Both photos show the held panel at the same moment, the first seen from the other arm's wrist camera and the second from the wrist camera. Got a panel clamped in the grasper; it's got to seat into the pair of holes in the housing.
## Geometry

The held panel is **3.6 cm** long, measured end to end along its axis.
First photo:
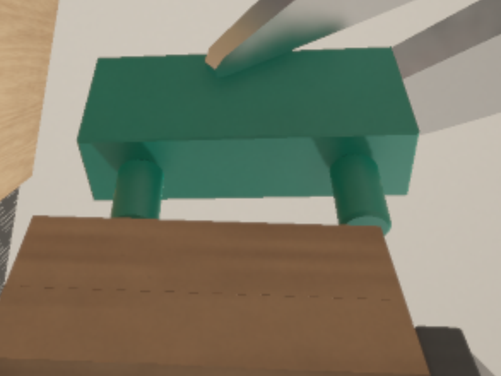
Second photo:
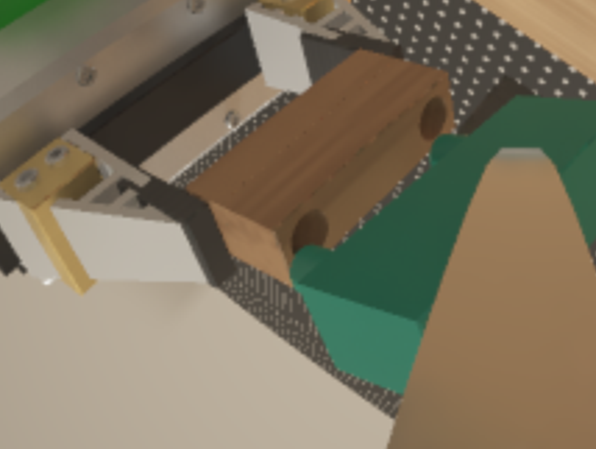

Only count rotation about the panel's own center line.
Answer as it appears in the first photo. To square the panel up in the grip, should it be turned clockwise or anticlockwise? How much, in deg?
Anticlockwise, 6.4°

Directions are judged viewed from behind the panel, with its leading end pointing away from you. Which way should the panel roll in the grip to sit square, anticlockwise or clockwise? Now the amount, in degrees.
Clockwise, 6.4°

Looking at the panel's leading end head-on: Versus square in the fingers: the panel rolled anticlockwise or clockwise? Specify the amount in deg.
Clockwise, 6.4°

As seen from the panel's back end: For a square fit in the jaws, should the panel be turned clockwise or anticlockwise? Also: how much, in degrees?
Clockwise, 6.4°

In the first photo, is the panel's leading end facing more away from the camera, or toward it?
Toward
